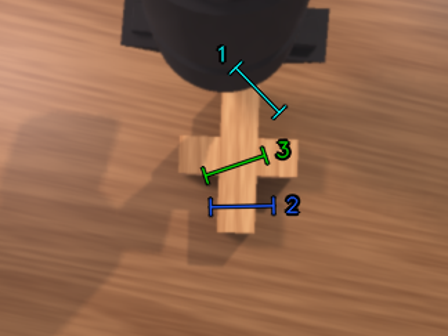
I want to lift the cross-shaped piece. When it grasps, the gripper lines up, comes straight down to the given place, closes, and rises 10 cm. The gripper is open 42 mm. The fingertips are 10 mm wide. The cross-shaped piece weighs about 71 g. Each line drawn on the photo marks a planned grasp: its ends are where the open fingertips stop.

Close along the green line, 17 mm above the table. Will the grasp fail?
Yes.
